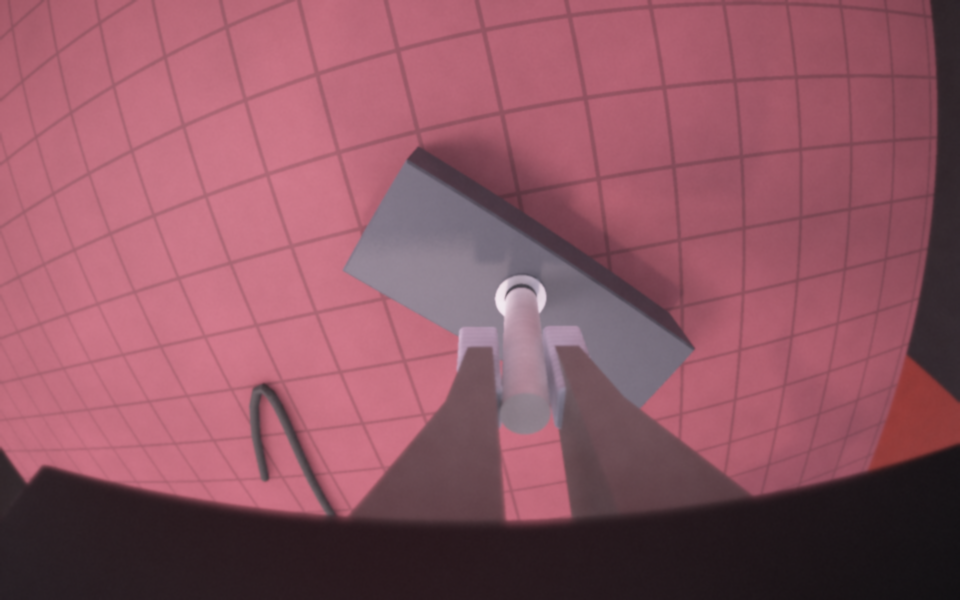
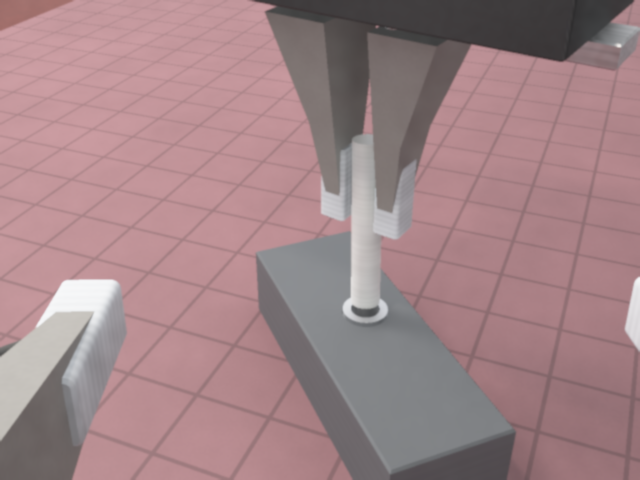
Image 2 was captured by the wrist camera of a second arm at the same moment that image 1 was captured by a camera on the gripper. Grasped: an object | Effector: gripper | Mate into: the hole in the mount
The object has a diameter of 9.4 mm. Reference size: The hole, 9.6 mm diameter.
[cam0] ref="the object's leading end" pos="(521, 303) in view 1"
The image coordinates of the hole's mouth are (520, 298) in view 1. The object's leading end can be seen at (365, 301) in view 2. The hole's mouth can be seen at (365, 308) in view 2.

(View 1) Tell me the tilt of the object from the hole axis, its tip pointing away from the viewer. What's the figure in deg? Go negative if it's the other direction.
+5
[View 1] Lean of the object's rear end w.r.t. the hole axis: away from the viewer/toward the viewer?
toward
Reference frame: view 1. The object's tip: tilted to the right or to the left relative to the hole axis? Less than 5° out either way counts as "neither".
neither
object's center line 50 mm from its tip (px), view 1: (524, 397)
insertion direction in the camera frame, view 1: [-0.01, -0.43, 0.90]
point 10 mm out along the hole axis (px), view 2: (366, 284)
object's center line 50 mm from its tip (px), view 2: (367, 158)
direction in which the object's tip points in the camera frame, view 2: [0.02, 0.89, 0.45]
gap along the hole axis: 3 mm
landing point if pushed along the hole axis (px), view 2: (365, 308)
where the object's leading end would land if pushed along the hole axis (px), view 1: (520, 298)
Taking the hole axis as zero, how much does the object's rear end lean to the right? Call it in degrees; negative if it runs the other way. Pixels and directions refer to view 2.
-1
